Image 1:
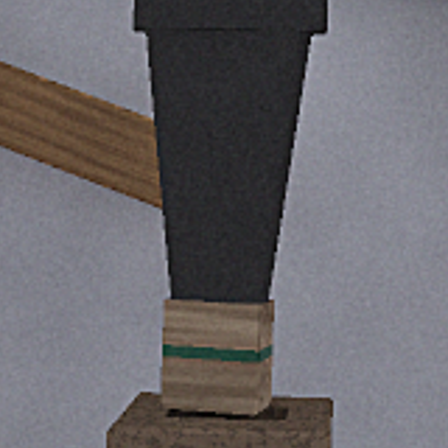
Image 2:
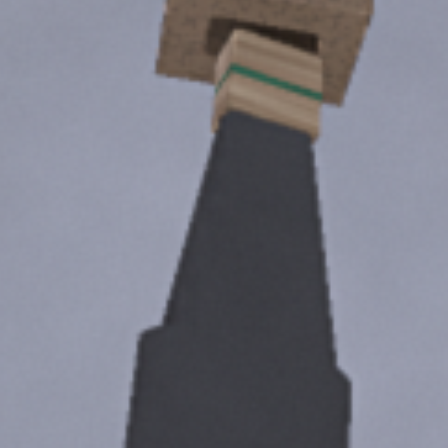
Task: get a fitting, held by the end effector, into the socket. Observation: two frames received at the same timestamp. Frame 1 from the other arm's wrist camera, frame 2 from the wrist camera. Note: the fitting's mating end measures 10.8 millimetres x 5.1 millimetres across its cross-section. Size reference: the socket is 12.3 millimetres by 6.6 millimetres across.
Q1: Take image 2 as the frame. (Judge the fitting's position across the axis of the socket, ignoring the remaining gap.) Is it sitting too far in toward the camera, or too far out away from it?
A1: Too far out away from it
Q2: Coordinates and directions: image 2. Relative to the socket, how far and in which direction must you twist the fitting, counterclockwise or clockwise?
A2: Twist it 13° counterclockwise.
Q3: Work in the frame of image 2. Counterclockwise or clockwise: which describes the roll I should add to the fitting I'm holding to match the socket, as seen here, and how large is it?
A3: Counterclockwise, 13°.
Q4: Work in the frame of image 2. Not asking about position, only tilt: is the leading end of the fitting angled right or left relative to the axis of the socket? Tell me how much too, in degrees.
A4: 0°
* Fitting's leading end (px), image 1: x=216, y=406
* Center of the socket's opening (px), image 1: x=227, y=411
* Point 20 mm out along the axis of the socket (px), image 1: x=235, y=221
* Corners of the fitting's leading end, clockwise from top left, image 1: x=162, y=408, x=179, y=398, x=268, y=405, x=255, y=415
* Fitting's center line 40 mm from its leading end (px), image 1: x=228, y=32
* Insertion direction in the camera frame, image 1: [-0.03, 1.00, -0.04]
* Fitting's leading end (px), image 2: x=271, y=56
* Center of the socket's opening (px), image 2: x=261, y=46
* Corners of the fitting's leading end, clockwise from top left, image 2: x=237, y=28, x=321, y=57, x=303, y=83, x=220, y=54
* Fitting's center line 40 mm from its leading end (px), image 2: x=247, y=363
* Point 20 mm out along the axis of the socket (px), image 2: x=247, y=187
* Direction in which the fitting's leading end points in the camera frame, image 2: [0.02, -0.78, 0.63]
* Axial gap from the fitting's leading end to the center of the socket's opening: 0.2 mm
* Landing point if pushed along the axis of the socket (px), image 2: x=271, y=55
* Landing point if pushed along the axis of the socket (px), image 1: x=216, y=408
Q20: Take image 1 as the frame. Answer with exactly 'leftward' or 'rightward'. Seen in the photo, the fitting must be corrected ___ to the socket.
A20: rightward
